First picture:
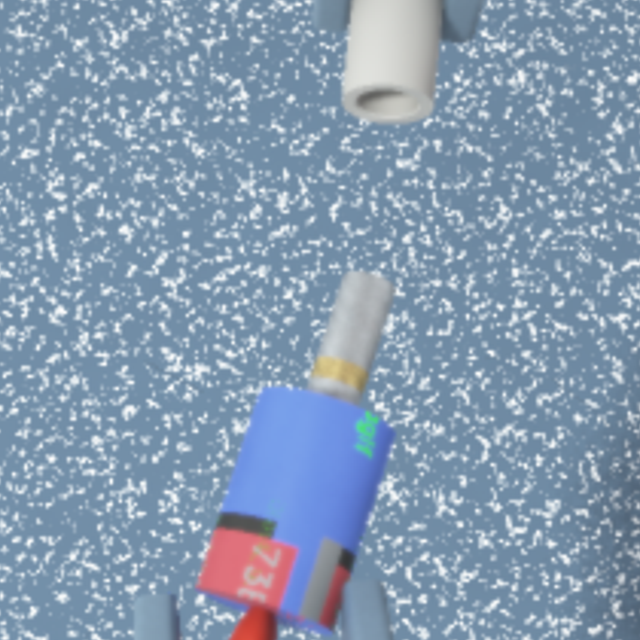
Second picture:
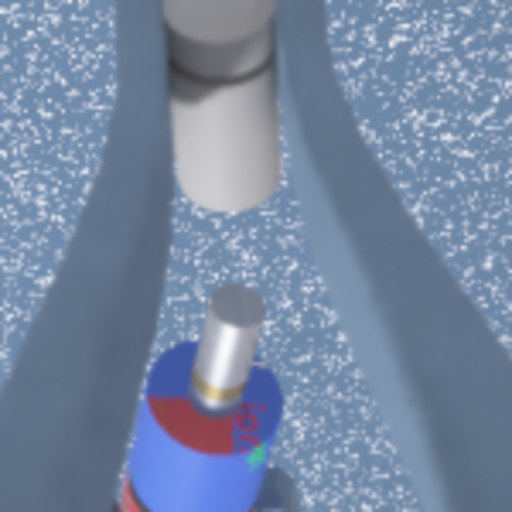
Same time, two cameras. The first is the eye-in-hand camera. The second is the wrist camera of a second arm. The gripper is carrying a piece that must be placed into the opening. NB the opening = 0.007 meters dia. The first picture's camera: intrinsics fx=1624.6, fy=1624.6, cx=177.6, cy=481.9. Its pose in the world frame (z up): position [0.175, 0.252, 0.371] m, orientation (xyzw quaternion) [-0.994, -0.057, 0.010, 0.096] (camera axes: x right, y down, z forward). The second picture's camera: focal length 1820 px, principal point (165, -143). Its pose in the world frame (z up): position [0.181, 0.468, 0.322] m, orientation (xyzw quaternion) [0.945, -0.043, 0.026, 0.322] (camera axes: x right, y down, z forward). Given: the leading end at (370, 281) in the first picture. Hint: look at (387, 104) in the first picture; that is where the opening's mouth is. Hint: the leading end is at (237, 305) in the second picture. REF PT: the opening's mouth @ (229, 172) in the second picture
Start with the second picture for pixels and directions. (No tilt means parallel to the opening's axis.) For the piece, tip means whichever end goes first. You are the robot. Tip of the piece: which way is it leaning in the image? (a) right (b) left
a

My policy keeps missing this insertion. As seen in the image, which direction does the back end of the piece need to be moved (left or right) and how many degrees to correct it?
Right, 11.8 degrees

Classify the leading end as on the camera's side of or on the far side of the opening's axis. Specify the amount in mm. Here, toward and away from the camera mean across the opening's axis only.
0.4 mm to the far side

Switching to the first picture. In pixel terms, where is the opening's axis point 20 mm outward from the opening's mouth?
(371, 271)

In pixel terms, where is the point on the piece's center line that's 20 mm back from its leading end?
(316, 448)

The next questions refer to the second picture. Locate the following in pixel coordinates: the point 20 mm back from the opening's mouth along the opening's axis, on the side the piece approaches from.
(237, 301)

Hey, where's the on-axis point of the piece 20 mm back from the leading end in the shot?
(209, 417)

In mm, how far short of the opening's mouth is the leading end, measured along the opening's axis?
21.1 mm

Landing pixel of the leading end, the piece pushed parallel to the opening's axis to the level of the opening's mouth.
(229, 169)

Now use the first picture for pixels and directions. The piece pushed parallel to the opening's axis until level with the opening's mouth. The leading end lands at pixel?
(387, 106)
